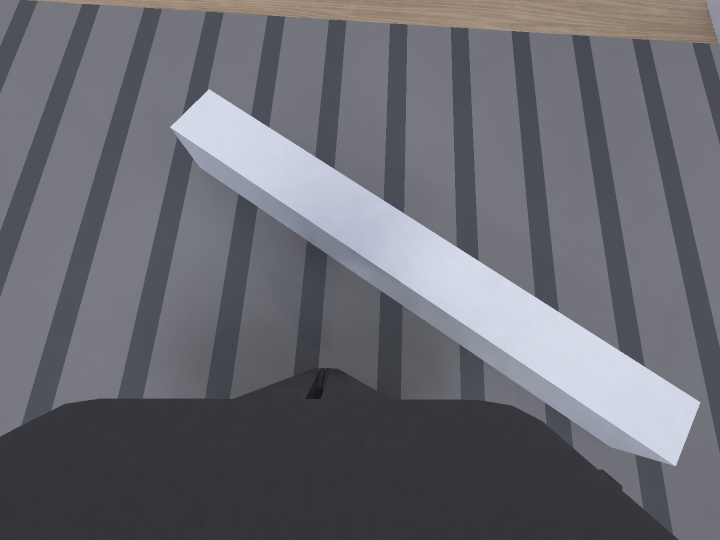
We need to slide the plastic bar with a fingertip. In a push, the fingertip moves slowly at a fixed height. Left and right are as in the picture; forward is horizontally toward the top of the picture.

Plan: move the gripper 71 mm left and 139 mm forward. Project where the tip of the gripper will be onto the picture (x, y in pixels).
(193, 92)

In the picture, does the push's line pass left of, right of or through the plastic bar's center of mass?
Left of it

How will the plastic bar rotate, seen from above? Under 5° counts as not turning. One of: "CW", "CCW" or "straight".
CW
